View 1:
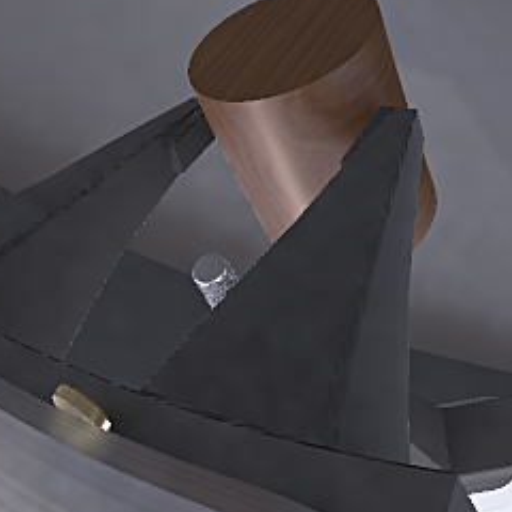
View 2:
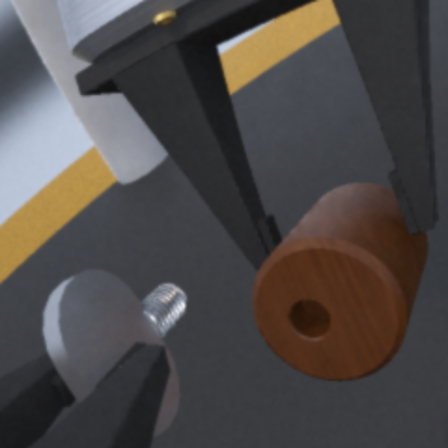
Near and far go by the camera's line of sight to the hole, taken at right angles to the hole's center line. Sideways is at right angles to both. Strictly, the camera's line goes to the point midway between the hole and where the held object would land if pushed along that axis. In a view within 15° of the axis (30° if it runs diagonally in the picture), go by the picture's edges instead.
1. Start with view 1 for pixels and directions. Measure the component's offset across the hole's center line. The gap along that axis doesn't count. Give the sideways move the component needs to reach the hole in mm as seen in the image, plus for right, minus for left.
+26.7 mm
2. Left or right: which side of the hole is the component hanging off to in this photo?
left
